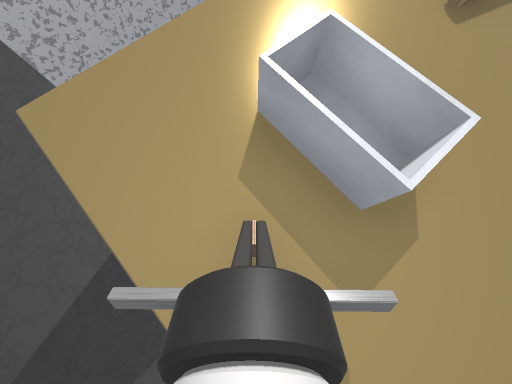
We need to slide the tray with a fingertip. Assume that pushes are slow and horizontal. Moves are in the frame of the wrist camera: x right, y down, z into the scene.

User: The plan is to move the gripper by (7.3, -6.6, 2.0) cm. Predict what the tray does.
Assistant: It slides, and turns counterclockwise by about 25° (seen from above).
